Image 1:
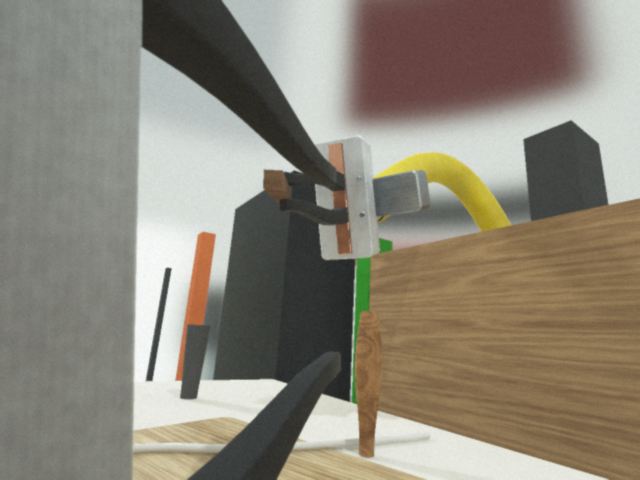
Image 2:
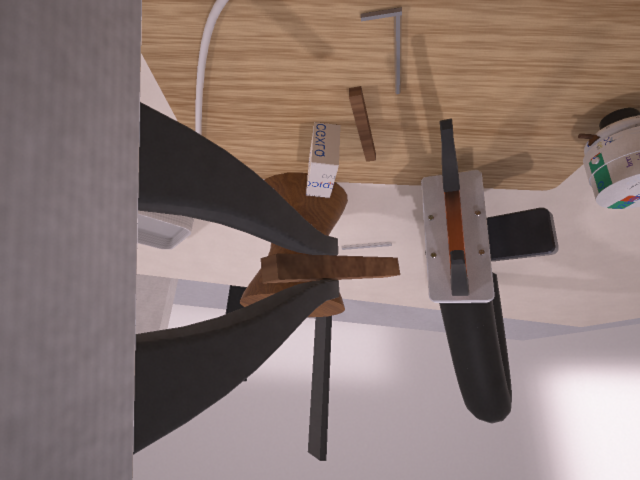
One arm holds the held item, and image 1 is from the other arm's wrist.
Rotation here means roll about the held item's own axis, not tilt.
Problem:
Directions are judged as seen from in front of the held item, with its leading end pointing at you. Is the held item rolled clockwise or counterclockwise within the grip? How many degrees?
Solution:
Clockwise, 8°

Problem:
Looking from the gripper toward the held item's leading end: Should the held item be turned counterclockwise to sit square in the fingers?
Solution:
No

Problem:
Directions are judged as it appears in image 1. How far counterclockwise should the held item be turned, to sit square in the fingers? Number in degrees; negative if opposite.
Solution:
8

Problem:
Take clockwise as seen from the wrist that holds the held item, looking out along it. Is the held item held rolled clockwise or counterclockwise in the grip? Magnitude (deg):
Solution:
Counterclockwise, 8°
